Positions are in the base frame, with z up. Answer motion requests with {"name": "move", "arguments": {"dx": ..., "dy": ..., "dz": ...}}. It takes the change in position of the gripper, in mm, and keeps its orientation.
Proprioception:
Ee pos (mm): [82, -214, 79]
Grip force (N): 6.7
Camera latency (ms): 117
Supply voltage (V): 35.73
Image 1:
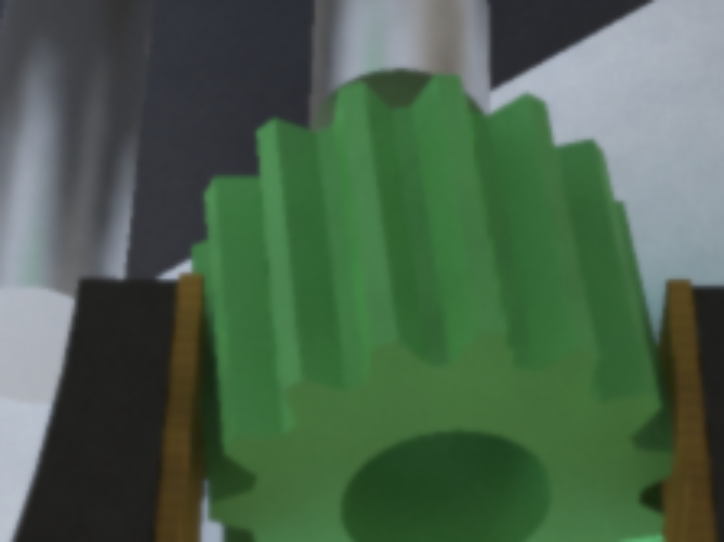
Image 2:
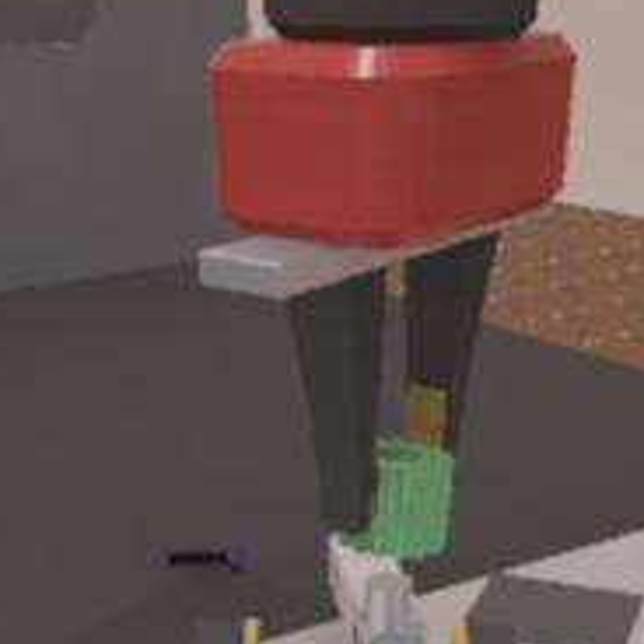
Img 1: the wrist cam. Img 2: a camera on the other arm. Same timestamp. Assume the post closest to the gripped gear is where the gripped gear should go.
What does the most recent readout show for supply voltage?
35.73 V

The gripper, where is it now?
[82, -214, 79]

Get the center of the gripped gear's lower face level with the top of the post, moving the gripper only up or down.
{"name": "move", "arguments": {"dx": 0, "dy": 0, "dz": -11}}

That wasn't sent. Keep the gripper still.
{"name": "move", "arguments": {"dx": 0, "dy": 0, "dz": 0}}
